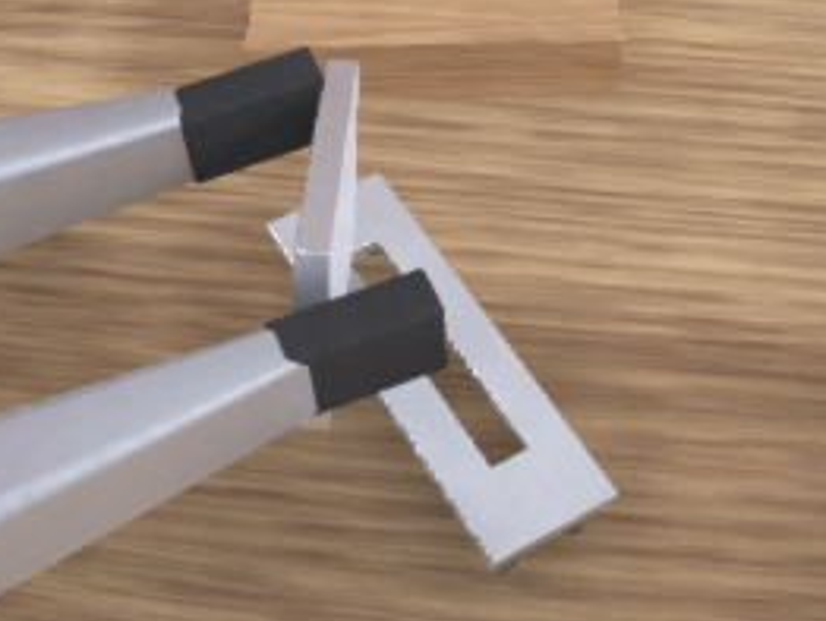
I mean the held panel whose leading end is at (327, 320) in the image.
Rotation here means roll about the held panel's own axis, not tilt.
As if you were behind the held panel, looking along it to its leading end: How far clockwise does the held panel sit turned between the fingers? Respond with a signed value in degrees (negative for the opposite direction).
25

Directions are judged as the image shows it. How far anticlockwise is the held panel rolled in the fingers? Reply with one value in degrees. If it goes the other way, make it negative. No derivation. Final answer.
-25
